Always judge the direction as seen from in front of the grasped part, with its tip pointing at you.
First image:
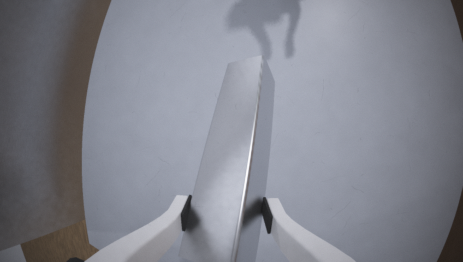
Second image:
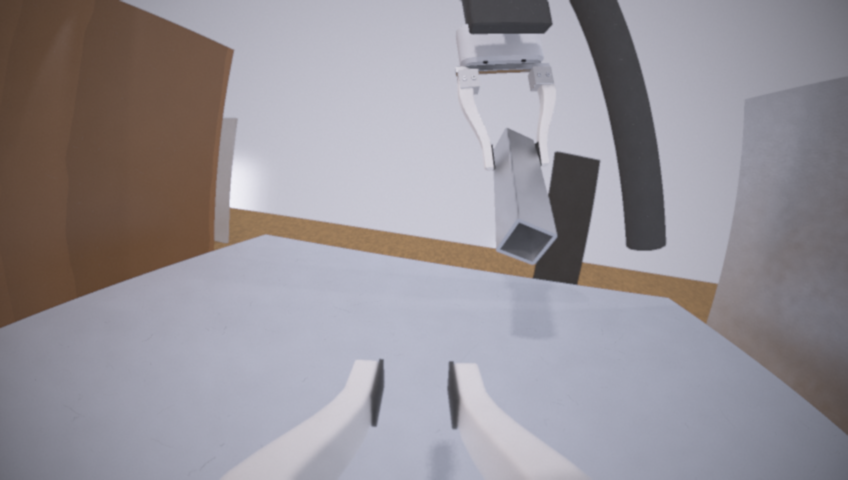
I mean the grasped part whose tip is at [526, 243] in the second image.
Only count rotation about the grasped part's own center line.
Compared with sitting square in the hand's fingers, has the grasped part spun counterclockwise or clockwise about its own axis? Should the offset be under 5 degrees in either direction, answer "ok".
clockwise

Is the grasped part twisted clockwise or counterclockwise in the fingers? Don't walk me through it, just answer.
clockwise
